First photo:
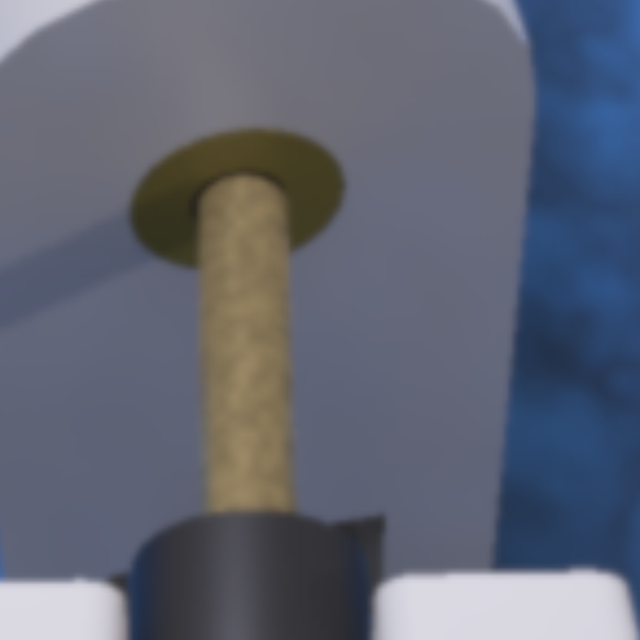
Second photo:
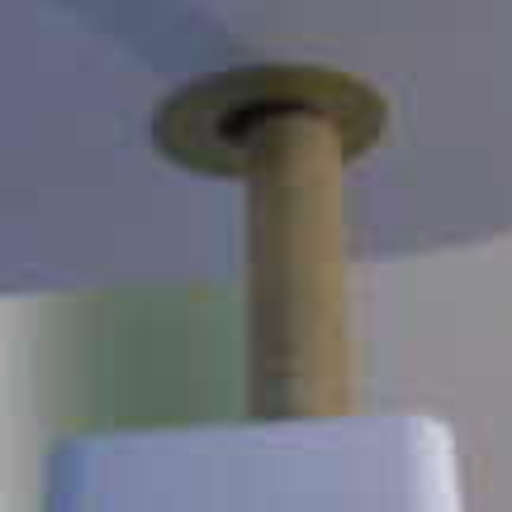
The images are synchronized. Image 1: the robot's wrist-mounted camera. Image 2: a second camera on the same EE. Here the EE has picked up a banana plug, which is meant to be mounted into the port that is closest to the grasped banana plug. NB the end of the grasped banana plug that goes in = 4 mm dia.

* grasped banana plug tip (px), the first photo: [242, 193]
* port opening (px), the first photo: [237, 200]
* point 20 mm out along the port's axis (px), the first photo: [316, 612]
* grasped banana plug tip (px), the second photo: [291, 131]
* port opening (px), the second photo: [268, 124]
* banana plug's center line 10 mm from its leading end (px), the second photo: [296, 345]
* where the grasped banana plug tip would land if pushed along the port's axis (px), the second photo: [291, 124]
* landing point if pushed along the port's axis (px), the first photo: [241, 187]
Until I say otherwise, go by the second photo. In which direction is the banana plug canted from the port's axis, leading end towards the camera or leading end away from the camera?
away
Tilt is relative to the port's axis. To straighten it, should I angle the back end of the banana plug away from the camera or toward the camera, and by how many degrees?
Away from the camera, 8 degrees
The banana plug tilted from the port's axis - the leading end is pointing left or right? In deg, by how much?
2 deg right
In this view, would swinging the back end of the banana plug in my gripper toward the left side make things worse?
Yes
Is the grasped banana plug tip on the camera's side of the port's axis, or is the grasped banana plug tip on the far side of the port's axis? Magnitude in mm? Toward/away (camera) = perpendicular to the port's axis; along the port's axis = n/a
0.1 mm to the far side
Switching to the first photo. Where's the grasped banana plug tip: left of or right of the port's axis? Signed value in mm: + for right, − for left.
+0.3
